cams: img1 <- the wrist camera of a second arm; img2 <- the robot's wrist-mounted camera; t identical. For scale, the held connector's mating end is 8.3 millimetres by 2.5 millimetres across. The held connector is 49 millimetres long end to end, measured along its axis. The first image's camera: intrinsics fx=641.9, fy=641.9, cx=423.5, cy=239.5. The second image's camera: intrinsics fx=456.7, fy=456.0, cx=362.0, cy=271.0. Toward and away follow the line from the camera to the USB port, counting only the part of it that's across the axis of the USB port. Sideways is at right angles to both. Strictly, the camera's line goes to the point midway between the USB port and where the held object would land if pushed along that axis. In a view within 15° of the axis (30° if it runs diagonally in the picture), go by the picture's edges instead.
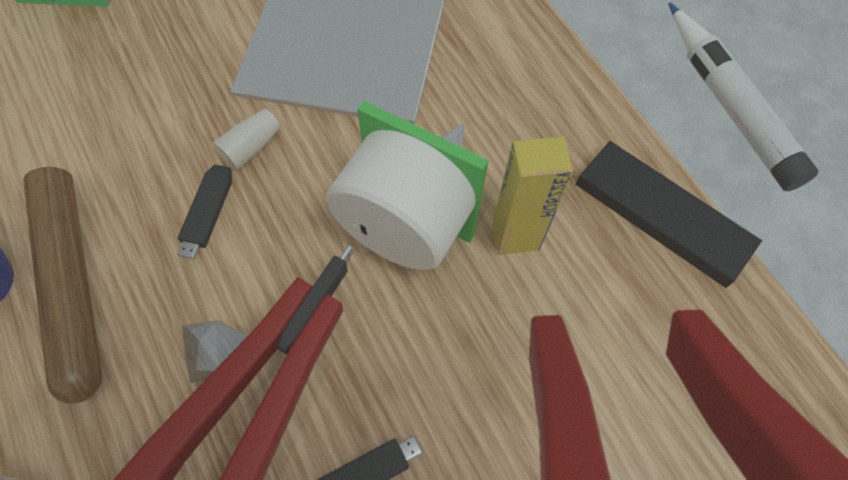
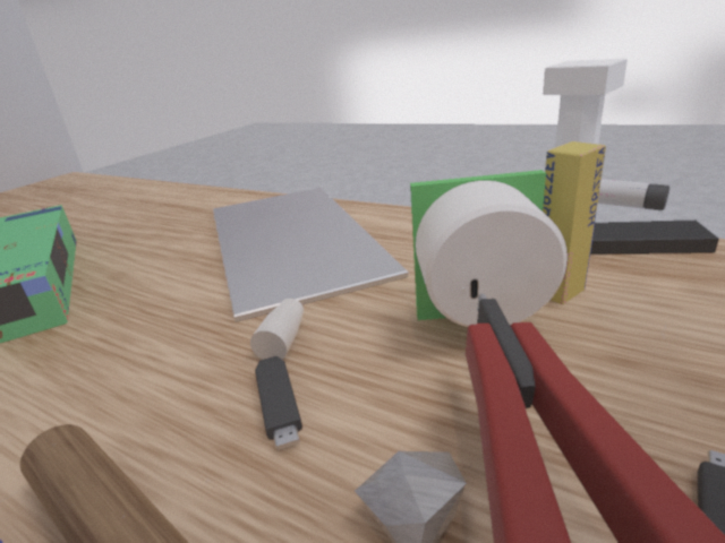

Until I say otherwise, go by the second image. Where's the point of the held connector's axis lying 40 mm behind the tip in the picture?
(516, 376)

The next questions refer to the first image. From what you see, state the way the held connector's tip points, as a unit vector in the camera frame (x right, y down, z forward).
[0.49, -0.79, 0.36]

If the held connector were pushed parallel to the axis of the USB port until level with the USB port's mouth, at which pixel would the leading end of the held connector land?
(363, 229)

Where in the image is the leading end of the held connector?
(350, 249)

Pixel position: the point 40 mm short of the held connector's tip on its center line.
(295, 331)

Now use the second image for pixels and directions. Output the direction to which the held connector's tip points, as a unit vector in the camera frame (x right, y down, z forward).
[-0.02, -0.47, 0.88]

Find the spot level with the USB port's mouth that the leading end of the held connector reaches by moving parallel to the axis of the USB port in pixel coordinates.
(474, 289)

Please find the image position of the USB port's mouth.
(474, 289)

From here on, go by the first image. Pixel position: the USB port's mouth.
(363, 229)

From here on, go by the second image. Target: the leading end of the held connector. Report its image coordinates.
(480, 302)

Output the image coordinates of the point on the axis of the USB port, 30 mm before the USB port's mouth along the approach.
(496, 334)
